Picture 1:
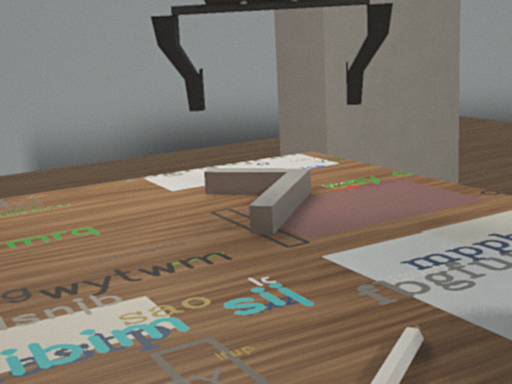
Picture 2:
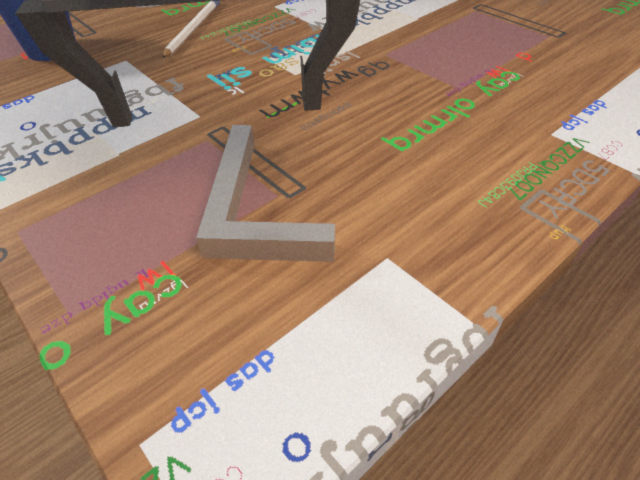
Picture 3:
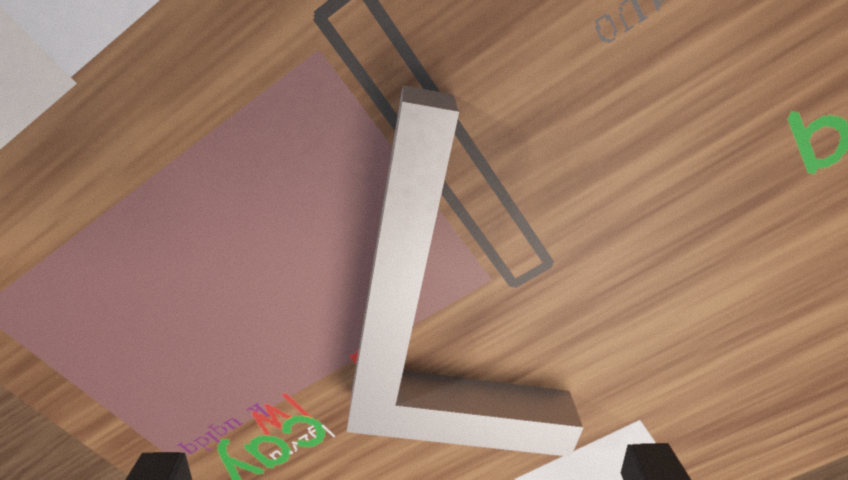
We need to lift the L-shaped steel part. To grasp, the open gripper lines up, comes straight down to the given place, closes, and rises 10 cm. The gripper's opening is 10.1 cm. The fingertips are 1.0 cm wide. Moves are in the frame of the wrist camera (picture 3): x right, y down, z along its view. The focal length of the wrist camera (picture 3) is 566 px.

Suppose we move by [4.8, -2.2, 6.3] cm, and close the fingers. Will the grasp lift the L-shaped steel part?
No.

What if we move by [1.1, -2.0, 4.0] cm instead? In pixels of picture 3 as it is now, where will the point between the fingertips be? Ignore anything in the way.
[449, 345]

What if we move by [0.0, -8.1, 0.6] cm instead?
[409, 121]
